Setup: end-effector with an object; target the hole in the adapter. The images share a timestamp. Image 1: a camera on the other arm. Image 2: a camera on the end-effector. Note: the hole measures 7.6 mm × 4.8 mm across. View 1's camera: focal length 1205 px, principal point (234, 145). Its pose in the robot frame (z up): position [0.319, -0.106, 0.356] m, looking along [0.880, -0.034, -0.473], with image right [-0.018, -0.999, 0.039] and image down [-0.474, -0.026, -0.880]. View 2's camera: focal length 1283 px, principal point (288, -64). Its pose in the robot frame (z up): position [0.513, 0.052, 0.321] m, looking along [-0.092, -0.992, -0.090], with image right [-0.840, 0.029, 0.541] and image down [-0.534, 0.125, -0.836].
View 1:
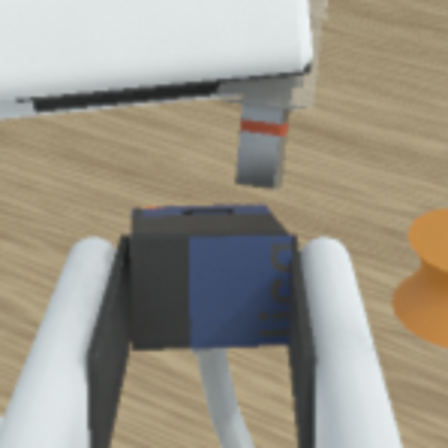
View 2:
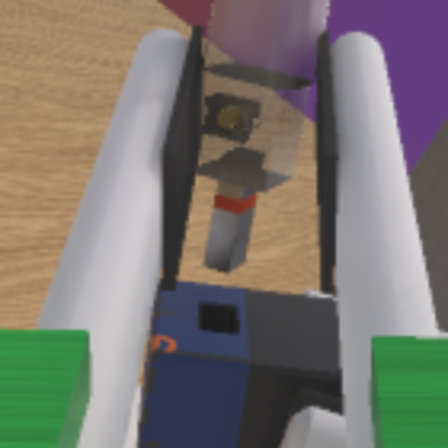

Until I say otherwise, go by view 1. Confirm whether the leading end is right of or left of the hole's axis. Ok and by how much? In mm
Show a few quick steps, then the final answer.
Leading end at (258, 186), hole at (207, 211)
Gap along the axis ≈ 3.8 mm
Pushed straight in, it lands at (258, 210)
Its miss has a component of 51.6 px right
Scale that way ≈ 6.46 px/mm
Offset = 51.6 / 6.46 = 8.0 mm
=> right, 8.0 mm

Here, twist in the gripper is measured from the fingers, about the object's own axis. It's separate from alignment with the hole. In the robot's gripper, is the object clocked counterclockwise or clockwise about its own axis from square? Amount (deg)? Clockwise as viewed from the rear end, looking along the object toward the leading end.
clockwise, 19°

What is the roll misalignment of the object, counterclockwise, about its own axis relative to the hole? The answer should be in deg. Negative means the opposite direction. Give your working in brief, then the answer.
Across its leading end, its midline runs from (238, 183) to (278, 189)
Matched to the hole, that would run from (237, 184) to (279, 187)
So it's rolled about 24° clockwise
=> -24

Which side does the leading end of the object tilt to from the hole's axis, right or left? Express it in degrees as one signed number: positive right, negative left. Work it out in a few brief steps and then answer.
Leading end at (258, 186)
10 mm back along its center line: (264, 121)
If it were straight, that would be at (257, 121)
The difference has a component of 7.0 px right
At about 6.49 px/mm, that's 7.0 / 6.49 = 1.1 mm
Its rear end leans asin(1.1 / 10) = 6° that way, so its leading end points left
=> -6
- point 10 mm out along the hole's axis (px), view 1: (206, 146)
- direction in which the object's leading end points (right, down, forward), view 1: [-0.09, 0.99, 0.10]
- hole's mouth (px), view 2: (218, 317)
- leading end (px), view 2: (223, 264)
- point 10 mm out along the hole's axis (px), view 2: (229, 245)
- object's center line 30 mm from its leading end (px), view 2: (263, 49)
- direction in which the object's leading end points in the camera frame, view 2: [-0.18, 0.98, 0.05]
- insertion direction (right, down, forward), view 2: [-0.15, 0.97, 0.16]
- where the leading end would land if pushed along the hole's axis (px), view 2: (219, 290)

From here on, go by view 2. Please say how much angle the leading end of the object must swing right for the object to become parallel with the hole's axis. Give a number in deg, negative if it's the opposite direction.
2
